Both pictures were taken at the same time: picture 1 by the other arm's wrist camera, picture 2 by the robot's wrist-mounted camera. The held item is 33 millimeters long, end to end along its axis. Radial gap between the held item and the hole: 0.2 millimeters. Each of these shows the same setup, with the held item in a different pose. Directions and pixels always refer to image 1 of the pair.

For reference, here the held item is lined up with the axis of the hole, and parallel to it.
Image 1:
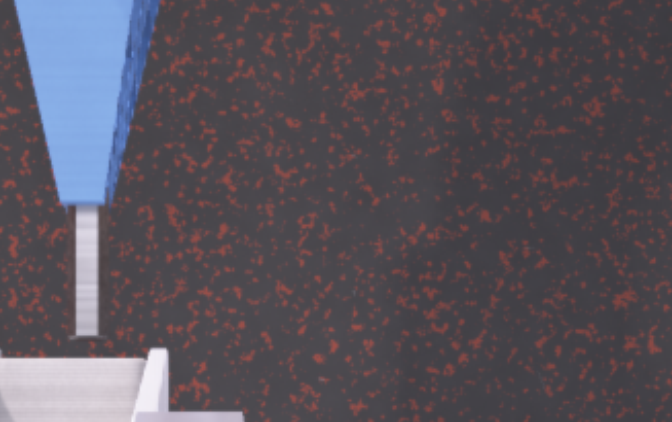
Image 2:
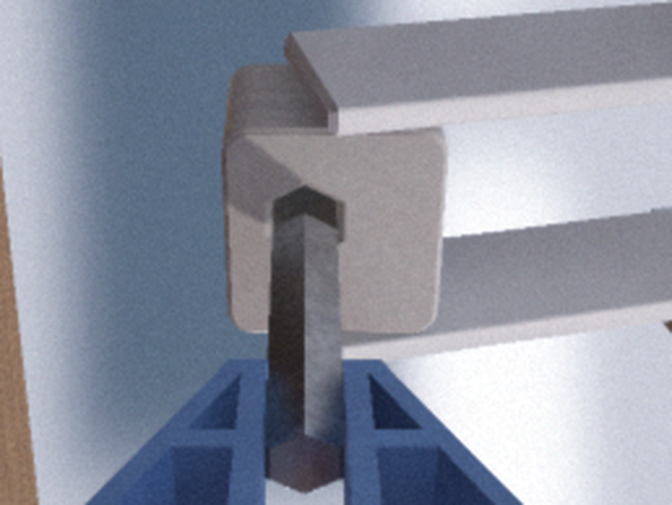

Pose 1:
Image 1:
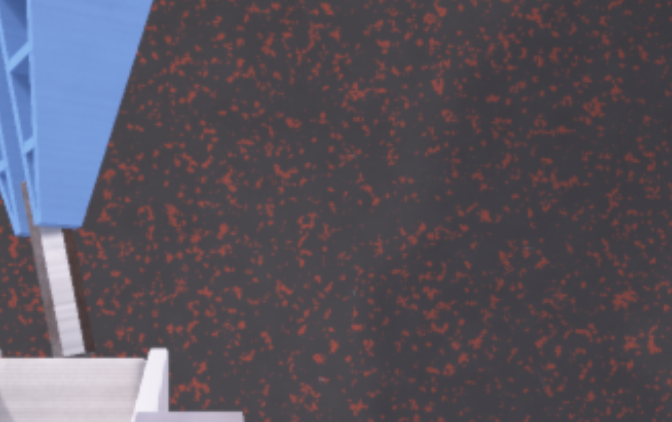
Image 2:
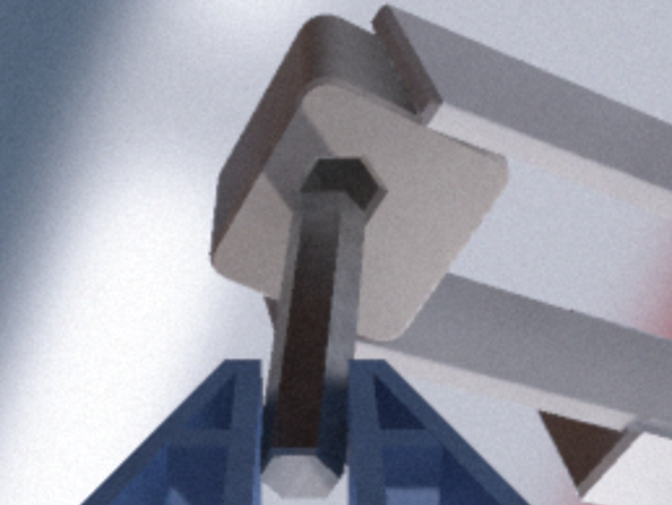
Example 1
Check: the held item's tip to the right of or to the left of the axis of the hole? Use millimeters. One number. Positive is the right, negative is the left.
-2

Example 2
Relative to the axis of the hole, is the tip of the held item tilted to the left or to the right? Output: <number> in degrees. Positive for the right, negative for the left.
10.5
